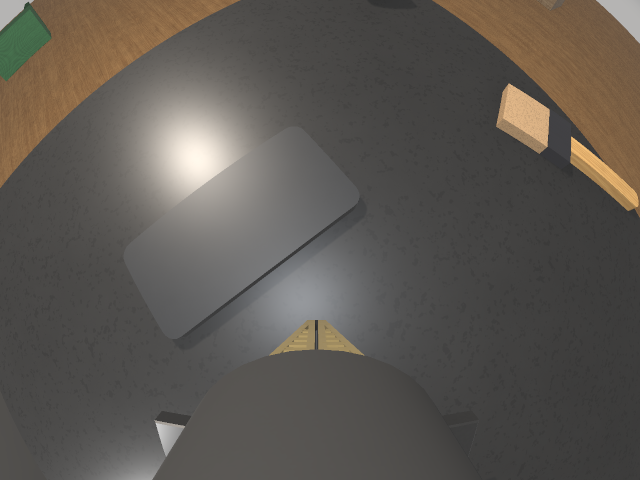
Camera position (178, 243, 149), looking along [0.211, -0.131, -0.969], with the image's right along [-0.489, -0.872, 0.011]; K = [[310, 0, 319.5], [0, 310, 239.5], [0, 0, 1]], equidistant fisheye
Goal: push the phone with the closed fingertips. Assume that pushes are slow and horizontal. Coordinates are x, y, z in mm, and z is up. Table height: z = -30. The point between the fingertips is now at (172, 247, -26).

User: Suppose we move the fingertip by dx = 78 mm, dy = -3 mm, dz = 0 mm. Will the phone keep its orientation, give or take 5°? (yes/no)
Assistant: no
